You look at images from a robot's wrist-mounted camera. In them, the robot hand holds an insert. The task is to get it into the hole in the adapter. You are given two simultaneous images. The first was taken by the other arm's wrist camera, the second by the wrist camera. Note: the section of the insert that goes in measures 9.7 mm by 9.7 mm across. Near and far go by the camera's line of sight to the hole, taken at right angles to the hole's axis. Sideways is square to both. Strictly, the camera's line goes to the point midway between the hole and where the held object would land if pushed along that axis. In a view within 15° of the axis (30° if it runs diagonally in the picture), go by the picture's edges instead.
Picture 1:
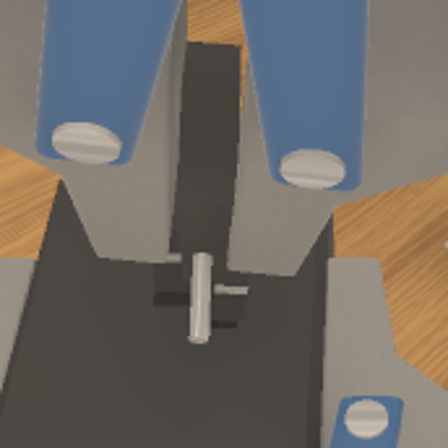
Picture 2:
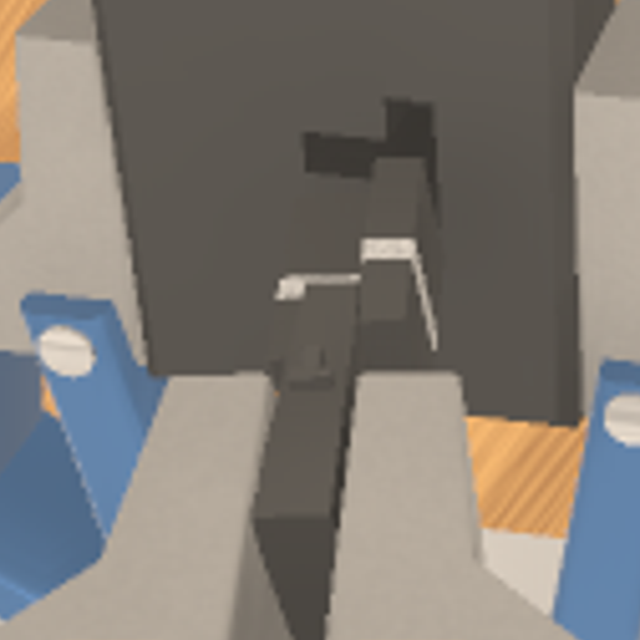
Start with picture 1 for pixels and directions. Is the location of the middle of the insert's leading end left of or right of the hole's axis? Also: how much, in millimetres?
0.5 mm right

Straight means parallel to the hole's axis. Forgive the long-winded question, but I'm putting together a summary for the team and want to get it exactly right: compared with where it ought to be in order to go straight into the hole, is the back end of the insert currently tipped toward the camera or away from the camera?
Toward

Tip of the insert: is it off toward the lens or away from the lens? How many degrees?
Away from the lens, 19.0°

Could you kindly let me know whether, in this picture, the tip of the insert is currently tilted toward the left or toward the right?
The tip is tilted toward the left.

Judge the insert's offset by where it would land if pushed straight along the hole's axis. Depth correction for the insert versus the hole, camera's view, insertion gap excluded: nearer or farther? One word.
farther
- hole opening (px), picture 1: (197, 295)
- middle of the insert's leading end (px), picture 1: (199, 281)
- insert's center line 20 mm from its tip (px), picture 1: (204, 196)
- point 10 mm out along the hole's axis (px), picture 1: (185, 235)
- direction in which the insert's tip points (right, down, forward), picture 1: [-0.18, 0.39, 0.91]
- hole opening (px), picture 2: (370, 159)
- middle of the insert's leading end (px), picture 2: (366, 206)
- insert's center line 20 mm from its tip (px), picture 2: (337, 423)
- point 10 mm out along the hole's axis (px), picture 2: (326, 223)
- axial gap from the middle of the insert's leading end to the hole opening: 4.2 mm
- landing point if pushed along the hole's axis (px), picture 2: (384, 180)
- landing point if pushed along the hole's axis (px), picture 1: (203, 305)

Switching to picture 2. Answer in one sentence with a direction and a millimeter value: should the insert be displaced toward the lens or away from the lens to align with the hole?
It should be displaced 0.8 mm toward the lens.
